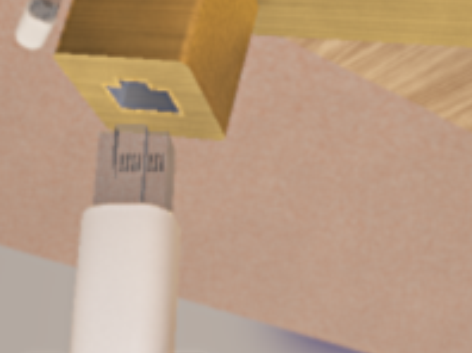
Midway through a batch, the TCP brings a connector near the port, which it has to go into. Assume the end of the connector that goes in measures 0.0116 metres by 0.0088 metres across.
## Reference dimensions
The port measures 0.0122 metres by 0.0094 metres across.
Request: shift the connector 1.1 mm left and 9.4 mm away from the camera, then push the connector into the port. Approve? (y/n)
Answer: No. Tilt the connector's tail end 10° left and 6° away from the camera, pivoting on its tip. Roll it 9° counterclockwise, as seen from its tail end. Then make that move, and guide it straight in.
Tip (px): x=138, y=141
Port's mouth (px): x=143, y=99
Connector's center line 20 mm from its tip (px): x=130, y=249
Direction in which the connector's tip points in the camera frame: [0.00, -0.95, 0.30]
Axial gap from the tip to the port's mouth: 12.7 mm
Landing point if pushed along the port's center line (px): x=156, y=76
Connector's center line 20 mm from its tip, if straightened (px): x=107, y=248
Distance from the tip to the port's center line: 9.4 mm
